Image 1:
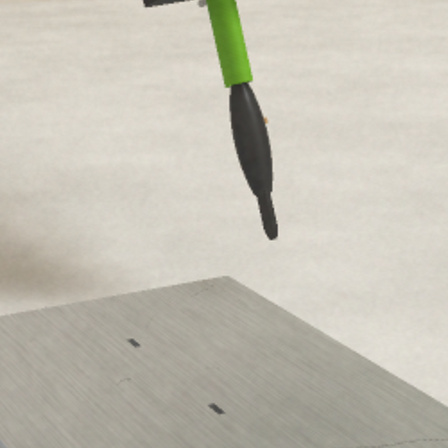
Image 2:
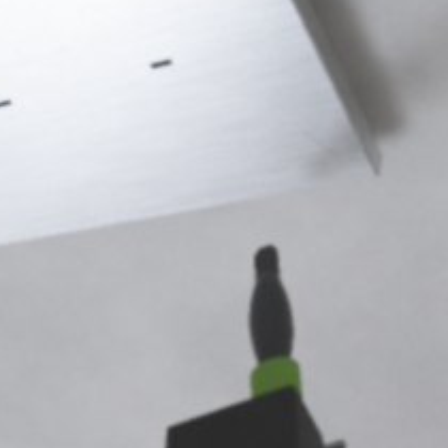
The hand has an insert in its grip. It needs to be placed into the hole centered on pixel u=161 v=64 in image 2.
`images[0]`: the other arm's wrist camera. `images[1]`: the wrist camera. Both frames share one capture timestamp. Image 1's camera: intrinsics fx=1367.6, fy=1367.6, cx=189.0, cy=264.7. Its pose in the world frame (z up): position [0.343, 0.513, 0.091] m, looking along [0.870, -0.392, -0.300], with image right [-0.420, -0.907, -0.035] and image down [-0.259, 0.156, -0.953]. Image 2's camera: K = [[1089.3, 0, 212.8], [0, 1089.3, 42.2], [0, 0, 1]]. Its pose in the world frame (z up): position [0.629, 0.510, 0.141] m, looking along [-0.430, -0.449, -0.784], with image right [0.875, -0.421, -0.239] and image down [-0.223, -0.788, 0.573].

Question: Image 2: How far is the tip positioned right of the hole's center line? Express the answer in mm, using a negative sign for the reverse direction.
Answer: +26
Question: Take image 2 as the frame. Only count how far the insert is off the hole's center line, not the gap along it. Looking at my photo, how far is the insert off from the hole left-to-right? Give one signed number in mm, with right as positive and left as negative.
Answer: +26 mm
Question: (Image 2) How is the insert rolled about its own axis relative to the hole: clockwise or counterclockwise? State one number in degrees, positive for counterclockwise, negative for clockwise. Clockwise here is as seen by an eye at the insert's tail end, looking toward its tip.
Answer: 0
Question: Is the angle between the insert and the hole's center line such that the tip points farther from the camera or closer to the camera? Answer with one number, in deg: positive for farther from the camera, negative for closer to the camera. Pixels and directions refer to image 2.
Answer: +14
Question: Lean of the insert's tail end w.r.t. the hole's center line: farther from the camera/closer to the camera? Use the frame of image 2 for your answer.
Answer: closer
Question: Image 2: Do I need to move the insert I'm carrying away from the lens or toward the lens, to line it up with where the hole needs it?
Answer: I need to move it toward the lens.
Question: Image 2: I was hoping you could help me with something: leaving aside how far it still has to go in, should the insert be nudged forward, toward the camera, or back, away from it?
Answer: forward
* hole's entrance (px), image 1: [133, 342]
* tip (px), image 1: [273, 239]
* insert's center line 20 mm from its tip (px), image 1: [249, 131]
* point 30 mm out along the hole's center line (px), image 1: [125, 171]
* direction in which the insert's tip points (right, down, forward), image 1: [0.22, 0.97, 0.06]
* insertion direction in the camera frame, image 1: [0.03, 0.95, 0.30]
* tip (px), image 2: [265, 247]
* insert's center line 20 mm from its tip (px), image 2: [271, 329]
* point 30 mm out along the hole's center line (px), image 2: [101, 191]
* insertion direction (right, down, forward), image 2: [0.24, -0.57, 0.78]
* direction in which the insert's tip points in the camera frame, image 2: [0.00, -0.43, 0.90]
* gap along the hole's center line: 12 mm
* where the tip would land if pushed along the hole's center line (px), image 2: [279, 197]
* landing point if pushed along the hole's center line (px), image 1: [274, 300]
